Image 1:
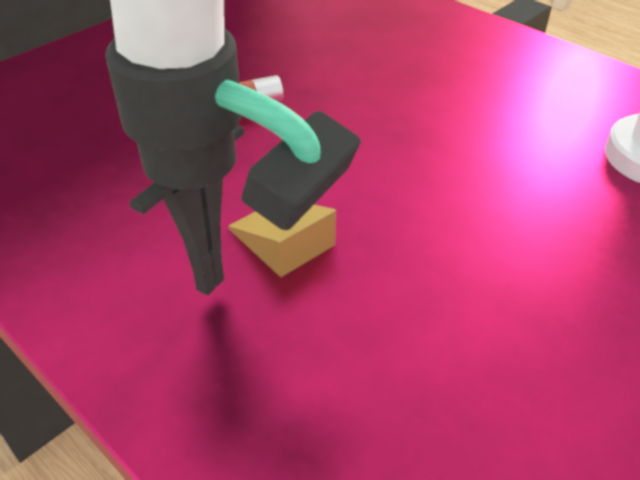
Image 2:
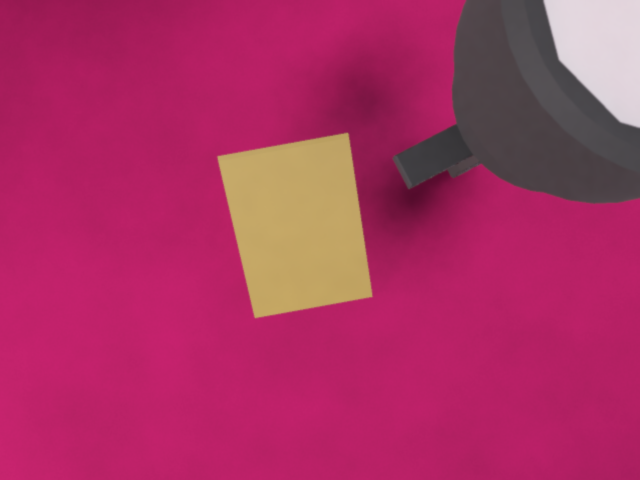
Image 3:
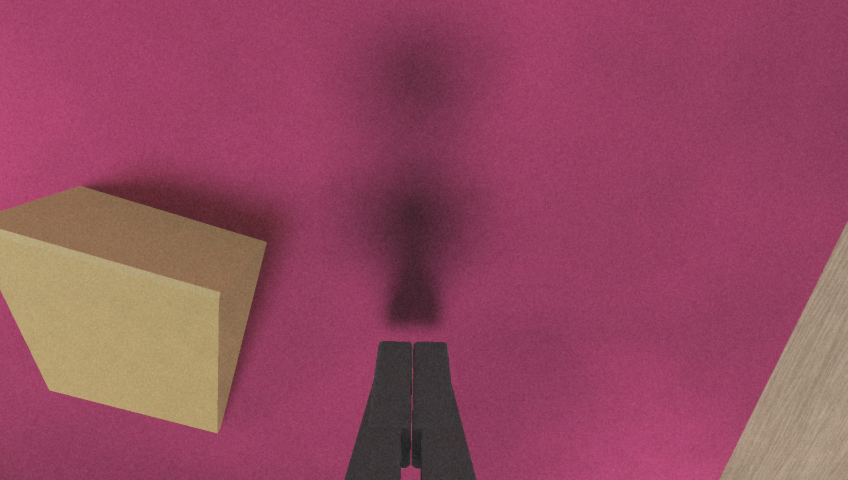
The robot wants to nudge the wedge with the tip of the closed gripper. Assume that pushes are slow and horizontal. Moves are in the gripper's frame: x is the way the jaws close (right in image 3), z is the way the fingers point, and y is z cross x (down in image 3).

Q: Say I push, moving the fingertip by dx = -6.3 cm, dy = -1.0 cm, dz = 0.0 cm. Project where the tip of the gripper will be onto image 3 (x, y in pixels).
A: [188, 322]

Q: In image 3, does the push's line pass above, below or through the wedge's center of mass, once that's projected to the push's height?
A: Through it

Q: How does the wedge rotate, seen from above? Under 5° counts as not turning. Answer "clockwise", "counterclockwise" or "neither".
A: neither

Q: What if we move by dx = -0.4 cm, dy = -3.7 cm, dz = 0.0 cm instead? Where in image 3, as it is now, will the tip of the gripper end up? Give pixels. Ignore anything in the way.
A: [398, 237]
